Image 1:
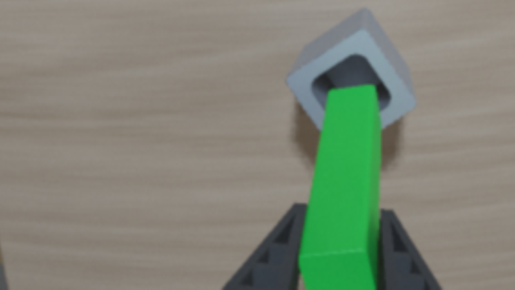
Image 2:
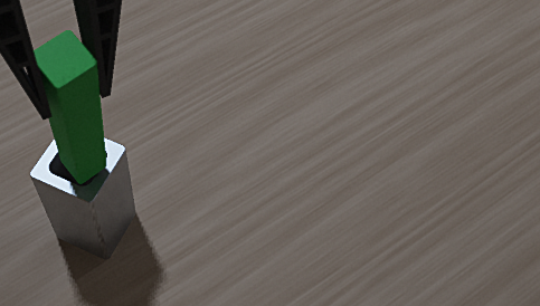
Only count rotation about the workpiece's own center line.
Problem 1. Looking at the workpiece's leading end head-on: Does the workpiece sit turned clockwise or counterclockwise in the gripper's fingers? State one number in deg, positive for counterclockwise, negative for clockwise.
-14
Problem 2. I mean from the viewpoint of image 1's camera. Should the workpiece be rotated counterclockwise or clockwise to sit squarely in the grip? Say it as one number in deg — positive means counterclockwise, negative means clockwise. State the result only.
-14
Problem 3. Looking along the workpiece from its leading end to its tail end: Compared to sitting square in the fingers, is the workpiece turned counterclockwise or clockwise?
Clockwise
